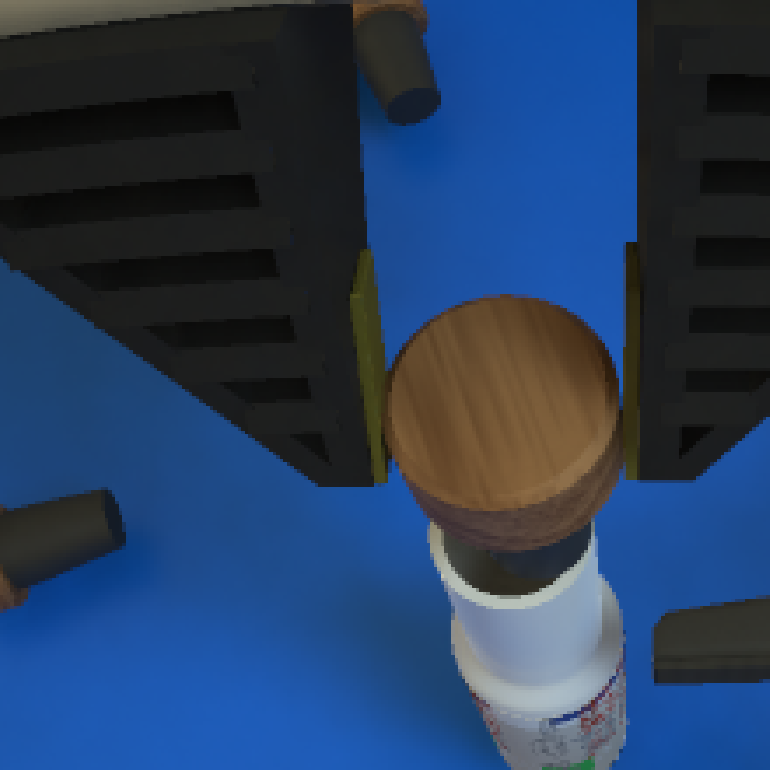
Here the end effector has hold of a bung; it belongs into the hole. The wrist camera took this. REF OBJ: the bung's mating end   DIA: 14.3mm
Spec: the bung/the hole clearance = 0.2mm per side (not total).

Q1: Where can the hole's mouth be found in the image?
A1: (511, 530)
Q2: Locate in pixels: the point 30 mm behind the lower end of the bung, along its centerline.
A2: (501, 407)
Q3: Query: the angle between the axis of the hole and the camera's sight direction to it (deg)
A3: 21°
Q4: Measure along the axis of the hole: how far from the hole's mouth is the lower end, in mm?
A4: 1 mm
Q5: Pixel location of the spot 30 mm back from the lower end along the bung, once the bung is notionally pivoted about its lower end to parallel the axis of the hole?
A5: (514, 406)
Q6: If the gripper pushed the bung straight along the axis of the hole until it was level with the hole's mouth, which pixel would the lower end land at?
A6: (539, 533)
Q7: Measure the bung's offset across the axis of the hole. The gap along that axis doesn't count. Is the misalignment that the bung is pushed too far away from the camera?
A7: No
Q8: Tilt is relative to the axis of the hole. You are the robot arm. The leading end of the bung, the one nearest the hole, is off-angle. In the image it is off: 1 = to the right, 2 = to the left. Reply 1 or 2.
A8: 1
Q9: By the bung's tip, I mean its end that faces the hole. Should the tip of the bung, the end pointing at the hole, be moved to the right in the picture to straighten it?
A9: No
